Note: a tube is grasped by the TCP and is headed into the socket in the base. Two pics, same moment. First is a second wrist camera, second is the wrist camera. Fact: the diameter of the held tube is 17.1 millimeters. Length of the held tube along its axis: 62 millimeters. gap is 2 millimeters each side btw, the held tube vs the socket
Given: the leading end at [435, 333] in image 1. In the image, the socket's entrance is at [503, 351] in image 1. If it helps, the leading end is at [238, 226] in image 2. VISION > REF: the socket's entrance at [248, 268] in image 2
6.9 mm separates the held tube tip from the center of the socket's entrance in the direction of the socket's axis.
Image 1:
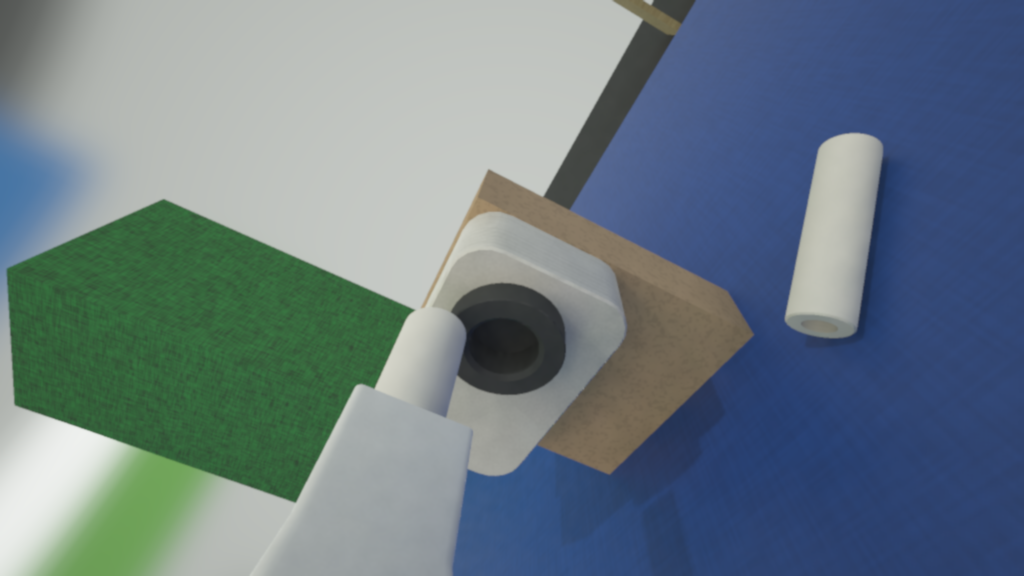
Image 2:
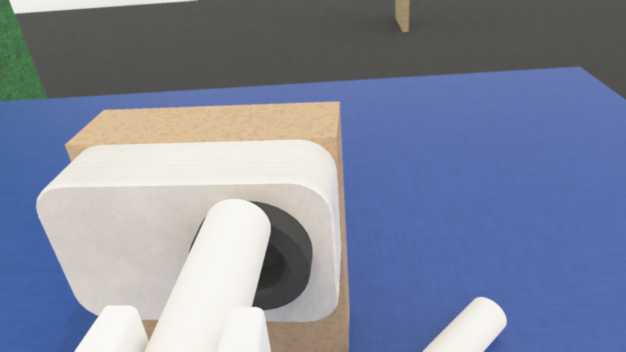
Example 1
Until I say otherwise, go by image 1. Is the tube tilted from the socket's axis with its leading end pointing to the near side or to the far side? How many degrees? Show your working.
If it were straight, the tube would be seen about 40° from end-on
It's seen about 40° from end-on
Its rear end leans 40 - 40 = 0°
=> 0°
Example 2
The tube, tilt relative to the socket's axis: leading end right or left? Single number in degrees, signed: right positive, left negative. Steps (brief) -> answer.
Leading end at [435, 333]
20 mm back along its center line: [417, 384]
If it were straight, that would be at [417, 384]
The difference has a component of 0.0 px left
At about 4.27 px/mm, that's 0.0 / 4.27 = 0.0 mm
Its rear end leans asin(0.0 / 20) = 0° that way
=> 0
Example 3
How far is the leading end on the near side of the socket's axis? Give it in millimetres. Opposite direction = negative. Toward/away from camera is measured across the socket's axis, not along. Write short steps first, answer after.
Image 1: leading end at [435, 333], socket at [503, 351]
Image 2: leading end at [238, 226], socket at [248, 268]
Let g be the gap along the axis, d the offset away from image 1's camera, and s the offset to the right in image 1
s ≈ -20.0 mm
In image 1 it looks -2.3 mm out along the axis: 0.64 g + 0.76 d + 0.09 s = -2.3
In image 2 it looks -5.7 mm across the axis (right is positive): -0.83 d + 0.56 s = -5.7
Solving: g = 7.1 mm, d = -6.6 mm
=> 6.6
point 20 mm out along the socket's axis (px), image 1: [496, 400]
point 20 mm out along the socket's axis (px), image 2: [233, 320]
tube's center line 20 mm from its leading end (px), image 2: [219, 280]
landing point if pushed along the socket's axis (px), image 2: [243, 210]
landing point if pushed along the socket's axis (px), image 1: [440, 318]
